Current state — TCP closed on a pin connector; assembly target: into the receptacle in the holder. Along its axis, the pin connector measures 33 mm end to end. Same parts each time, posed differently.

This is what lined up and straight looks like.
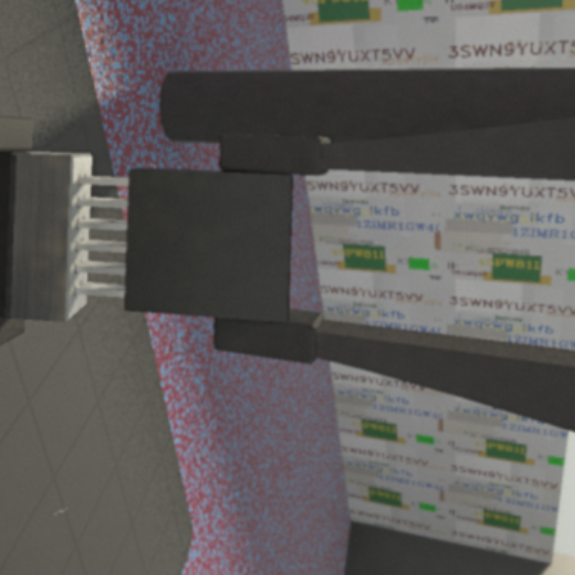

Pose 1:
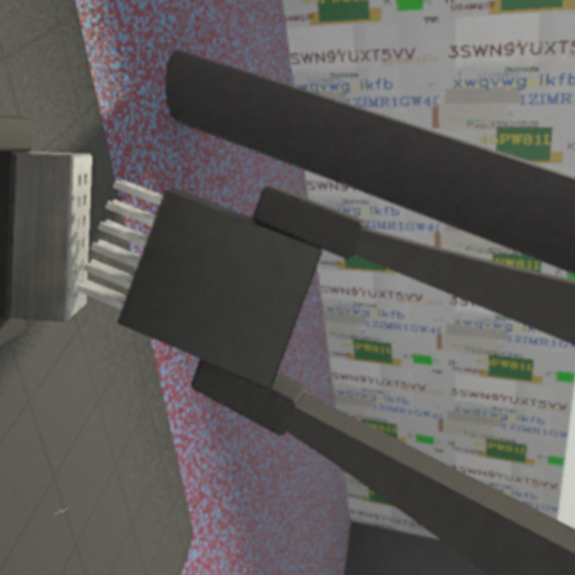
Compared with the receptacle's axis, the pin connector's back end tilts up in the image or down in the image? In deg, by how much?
18.2 deg down

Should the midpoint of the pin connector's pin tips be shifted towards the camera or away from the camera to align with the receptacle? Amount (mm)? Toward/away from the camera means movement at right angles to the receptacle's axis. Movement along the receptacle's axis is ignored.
0.1 mm away

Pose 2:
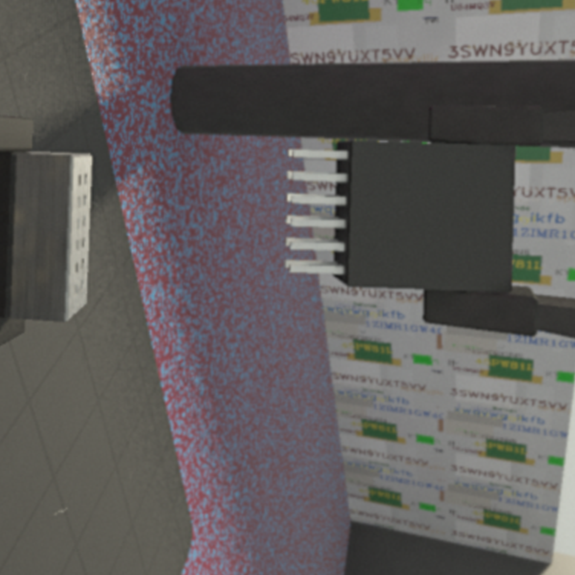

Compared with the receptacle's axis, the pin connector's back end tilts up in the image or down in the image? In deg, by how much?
1.1 deg up

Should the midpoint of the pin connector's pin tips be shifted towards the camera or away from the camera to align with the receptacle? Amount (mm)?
0.9 mm away

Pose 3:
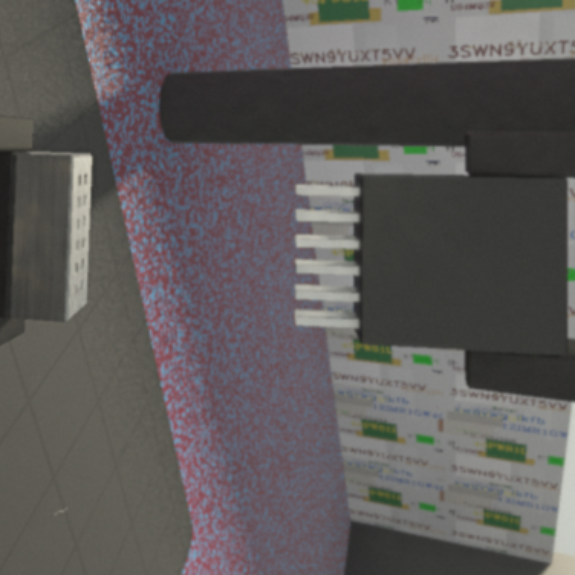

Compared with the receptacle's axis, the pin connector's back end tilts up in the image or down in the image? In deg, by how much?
1.3 deg up

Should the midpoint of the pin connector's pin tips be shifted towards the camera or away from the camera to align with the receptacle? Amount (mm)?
12.0 mm away

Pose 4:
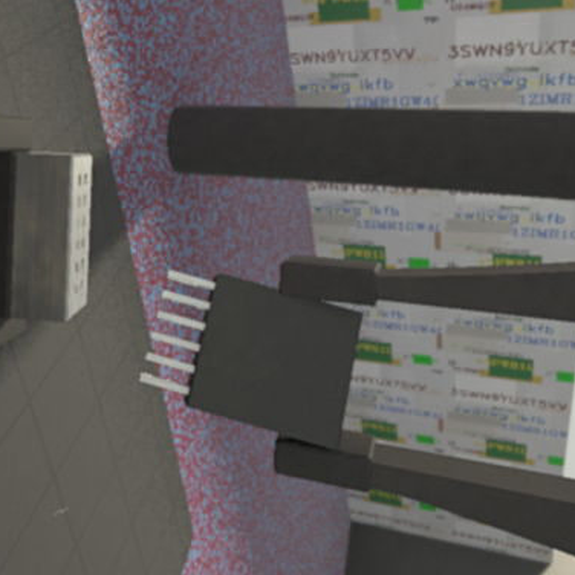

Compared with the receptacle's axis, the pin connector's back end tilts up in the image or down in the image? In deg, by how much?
11.9 deg down

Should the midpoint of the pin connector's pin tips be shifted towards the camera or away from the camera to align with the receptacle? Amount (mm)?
10.9 mm towards

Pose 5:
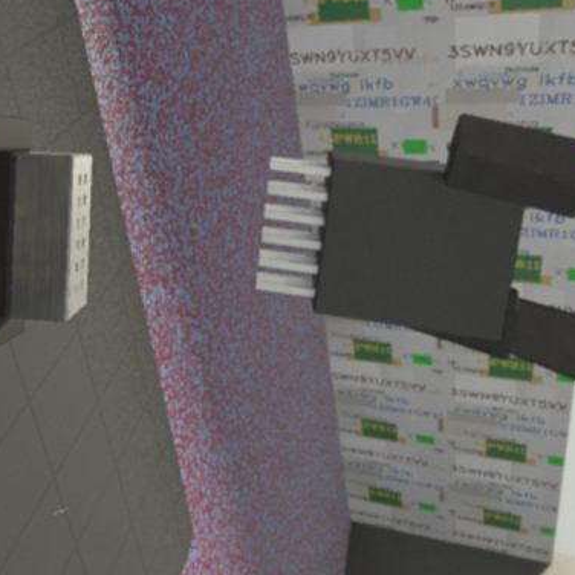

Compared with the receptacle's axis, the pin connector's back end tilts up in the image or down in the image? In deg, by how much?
4.7 deg down

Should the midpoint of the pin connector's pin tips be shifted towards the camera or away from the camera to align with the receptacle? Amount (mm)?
8.6 mm away
